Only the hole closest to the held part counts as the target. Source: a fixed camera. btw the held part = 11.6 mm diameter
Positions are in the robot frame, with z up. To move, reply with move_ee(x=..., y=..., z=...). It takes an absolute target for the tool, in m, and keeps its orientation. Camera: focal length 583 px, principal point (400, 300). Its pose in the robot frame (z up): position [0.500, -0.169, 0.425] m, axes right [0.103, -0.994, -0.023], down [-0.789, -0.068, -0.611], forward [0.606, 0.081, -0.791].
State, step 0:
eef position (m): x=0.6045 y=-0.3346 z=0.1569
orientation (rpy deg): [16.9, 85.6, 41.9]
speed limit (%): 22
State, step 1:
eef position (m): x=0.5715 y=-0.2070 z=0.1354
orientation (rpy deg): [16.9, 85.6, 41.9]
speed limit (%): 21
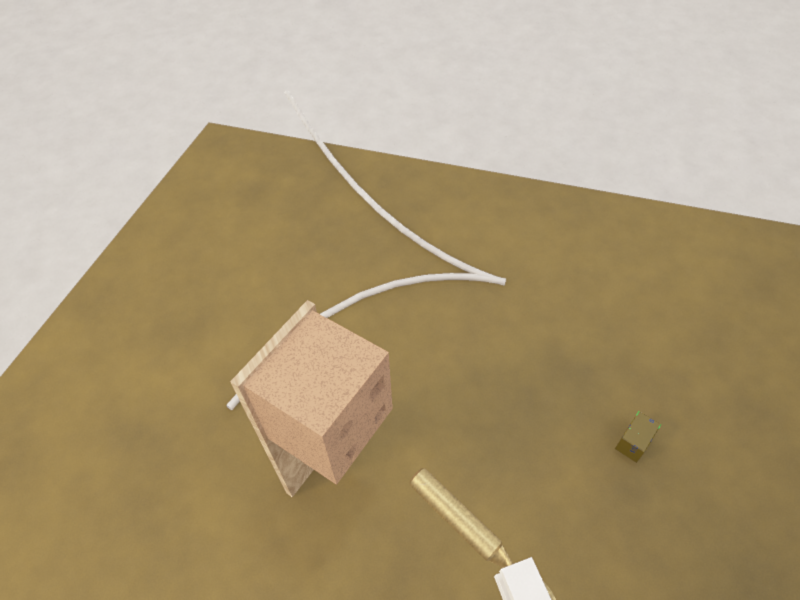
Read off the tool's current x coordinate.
0.5715 m

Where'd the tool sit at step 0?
x=0.6045 y=-0.3346 z=0.1569

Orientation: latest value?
[16.9, 85.6, 41.9]
